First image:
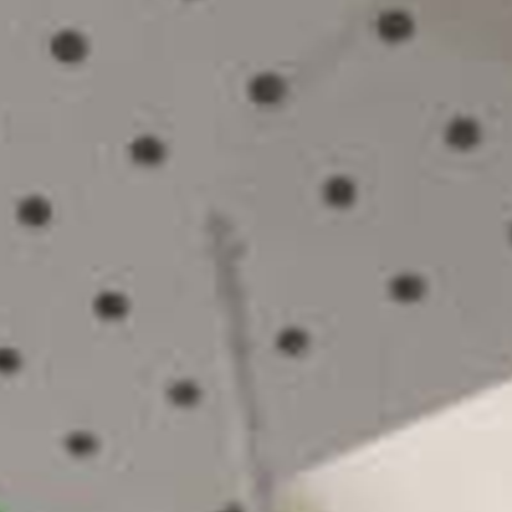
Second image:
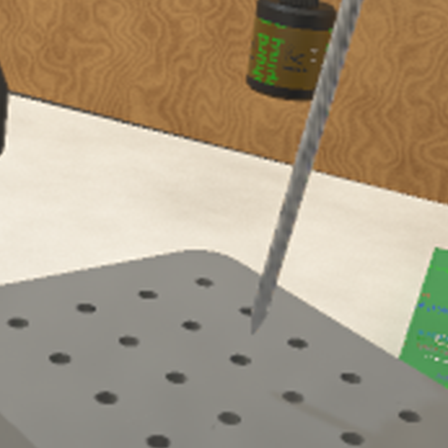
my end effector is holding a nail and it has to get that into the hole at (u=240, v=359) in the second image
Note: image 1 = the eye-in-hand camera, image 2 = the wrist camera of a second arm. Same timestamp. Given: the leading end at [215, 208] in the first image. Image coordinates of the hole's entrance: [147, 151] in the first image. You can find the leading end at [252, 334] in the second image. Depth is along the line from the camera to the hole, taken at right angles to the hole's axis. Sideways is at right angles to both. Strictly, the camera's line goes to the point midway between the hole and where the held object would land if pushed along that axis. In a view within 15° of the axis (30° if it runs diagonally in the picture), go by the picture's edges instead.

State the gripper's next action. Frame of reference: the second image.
Tilt the nail's rear end 6 deg left and 7 deg away from the camera, pivoting on its leading end. Shift the nail 1.2 mm left and 6.4 mm away from the camera. Then slide it straight in.
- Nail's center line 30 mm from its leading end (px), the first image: [246, 428]
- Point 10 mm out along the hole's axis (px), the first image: [134, 219]
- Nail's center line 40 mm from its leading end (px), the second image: [334, 62]
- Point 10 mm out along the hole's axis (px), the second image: [249, 300]
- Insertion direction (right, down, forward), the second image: [-0.14, 0.84, 0.52]
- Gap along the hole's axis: 7.9 mm
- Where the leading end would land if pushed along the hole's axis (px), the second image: [244, 381]
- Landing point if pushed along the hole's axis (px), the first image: [223, 155]
